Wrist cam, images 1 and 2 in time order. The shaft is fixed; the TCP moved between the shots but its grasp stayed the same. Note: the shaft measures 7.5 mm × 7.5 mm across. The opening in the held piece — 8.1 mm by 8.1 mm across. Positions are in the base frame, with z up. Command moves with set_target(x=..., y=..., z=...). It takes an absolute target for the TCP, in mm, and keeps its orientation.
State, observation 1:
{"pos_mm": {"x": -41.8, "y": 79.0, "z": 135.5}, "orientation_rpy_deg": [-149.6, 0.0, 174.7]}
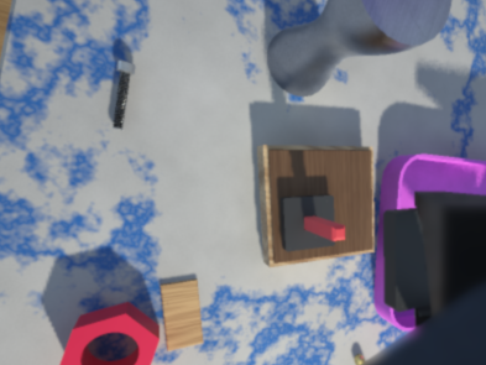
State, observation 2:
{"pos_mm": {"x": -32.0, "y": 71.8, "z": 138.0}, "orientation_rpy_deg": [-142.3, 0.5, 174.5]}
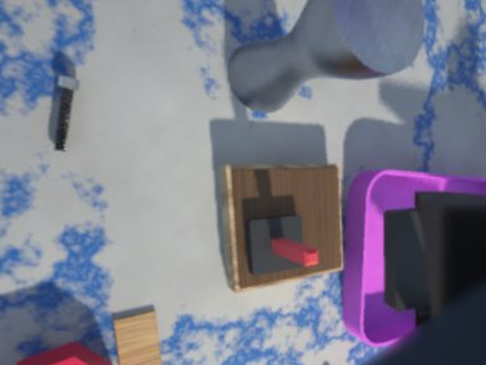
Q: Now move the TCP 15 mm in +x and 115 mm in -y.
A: set_target(x=-17.0, y=-43.2, z=138.0)
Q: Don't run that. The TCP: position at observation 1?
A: {"x": -41.8, "y": 79.0, "z": 135.5}
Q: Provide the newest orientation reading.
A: [-142.3, 0.5, 174.5]
